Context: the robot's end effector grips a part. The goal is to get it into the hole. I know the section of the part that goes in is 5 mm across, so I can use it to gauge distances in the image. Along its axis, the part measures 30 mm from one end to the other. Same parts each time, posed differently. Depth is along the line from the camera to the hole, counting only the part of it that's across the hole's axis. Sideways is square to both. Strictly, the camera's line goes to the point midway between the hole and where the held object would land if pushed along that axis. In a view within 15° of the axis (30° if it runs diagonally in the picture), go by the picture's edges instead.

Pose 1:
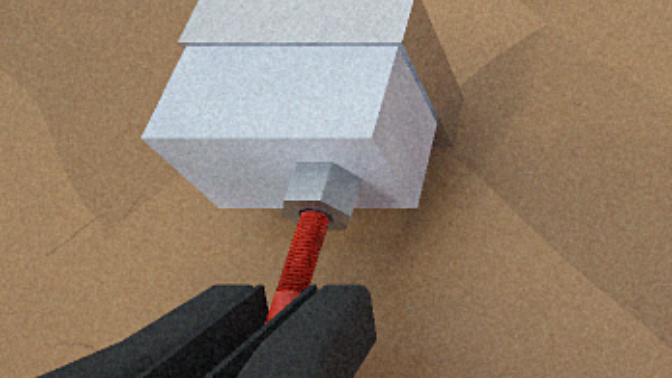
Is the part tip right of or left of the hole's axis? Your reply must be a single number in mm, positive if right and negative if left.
0.0
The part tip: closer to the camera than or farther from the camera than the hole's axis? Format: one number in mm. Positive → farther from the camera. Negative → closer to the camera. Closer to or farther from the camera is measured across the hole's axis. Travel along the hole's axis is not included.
0.0
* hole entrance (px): (315, 216)
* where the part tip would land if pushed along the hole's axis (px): (315, 216)
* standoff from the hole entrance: 0.1 mm

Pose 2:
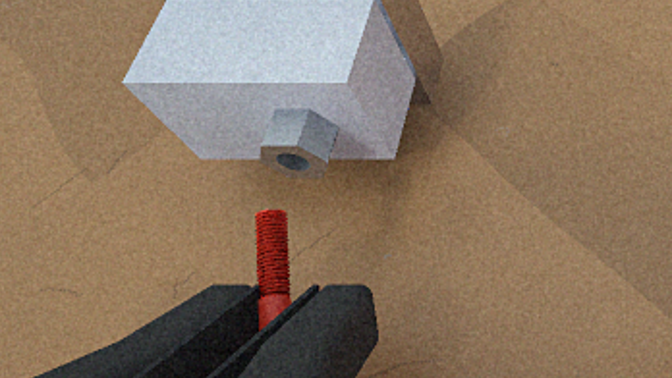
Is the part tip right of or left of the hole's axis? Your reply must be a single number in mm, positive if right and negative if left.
-0.6
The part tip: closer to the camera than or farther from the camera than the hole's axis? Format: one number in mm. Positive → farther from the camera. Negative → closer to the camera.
-1.5
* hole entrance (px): (293, 162)
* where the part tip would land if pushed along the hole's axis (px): (291, 157)
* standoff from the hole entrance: 11.9 mm

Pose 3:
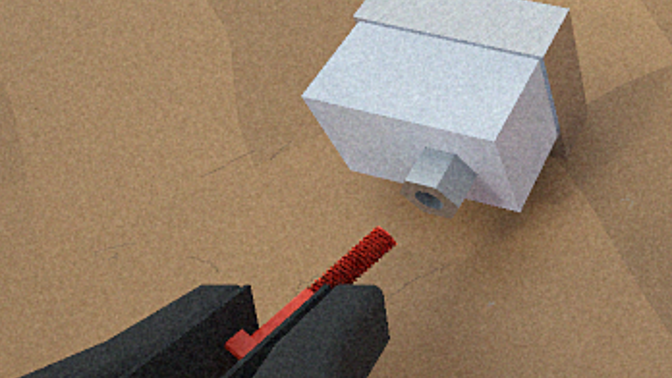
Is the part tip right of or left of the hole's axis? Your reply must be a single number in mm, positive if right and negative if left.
-3.3
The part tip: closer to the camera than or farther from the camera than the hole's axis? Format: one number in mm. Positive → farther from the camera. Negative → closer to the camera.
-2.4
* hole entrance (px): (429, 200)
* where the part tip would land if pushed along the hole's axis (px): (415, 187)
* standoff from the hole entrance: 10.8 mm

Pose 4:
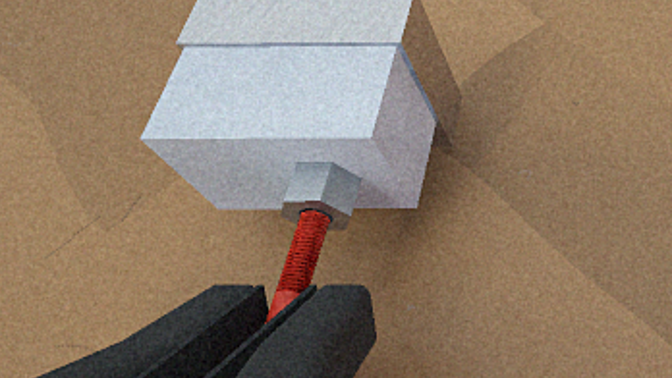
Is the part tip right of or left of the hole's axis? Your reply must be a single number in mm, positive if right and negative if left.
0.0
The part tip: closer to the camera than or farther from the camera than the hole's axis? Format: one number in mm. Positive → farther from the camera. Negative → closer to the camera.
-0.1
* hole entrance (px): (315, 216)
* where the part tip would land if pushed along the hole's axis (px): (315, 216)
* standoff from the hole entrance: 0.2 mm
